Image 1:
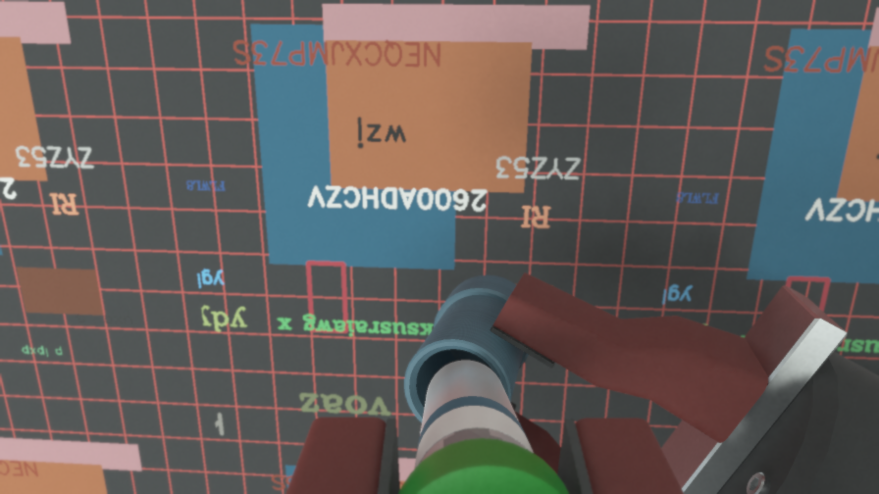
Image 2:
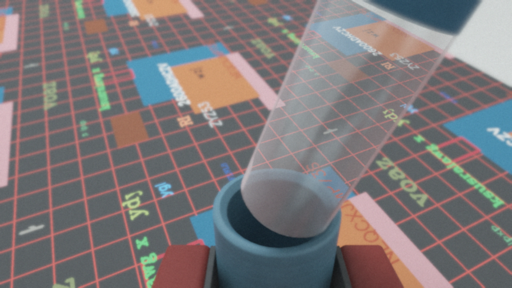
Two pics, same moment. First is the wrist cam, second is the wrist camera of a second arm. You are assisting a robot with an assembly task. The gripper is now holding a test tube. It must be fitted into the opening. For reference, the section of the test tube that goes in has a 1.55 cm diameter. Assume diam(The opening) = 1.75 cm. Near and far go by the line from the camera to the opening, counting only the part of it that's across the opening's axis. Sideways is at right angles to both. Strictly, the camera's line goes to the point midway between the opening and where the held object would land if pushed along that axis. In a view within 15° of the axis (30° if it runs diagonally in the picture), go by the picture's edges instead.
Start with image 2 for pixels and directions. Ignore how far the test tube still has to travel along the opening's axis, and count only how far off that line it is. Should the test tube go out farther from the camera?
Yes

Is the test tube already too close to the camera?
Yes

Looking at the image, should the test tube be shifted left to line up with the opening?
Yes

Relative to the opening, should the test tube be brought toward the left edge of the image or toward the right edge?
It should be brought toward the left edge.

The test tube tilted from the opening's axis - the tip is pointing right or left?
left

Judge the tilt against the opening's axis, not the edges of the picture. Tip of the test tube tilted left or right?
Left

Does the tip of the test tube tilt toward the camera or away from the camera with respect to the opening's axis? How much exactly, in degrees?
away, 2.8°
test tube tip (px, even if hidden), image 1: [465, 398]
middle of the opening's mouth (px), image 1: [456, 391]
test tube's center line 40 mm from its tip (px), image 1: [474, 467]
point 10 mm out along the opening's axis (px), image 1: [444, 415]
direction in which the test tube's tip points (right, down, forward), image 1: [0.01, 0.03, 1.00]
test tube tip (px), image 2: [284, 202]
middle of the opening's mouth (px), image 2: [276, 204]
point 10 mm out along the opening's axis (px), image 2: [278, 156]
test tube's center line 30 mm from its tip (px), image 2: [378, 28]
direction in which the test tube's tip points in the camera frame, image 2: [-0.32, 0.77, 0.56]
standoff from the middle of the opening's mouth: 2 mm
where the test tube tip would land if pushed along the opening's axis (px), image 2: [283, 213]
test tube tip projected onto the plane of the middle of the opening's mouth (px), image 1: [467, 393]
